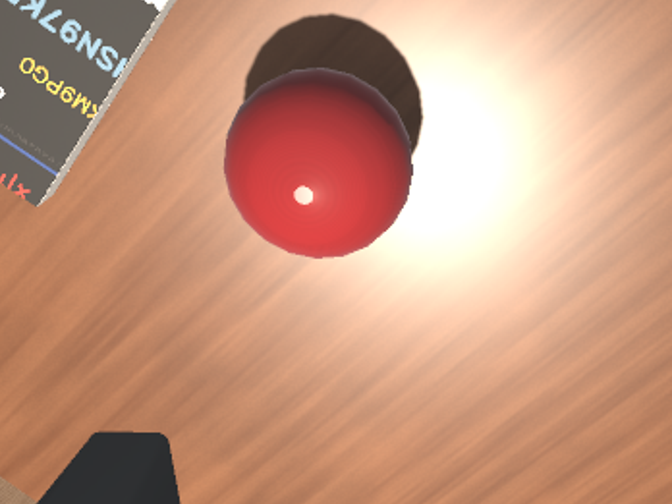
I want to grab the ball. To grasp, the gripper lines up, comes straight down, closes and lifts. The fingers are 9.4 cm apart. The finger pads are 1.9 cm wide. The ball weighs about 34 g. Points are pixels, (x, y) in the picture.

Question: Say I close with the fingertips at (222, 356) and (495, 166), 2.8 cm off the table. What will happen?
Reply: A finger catches its edge, and pushes it aside.
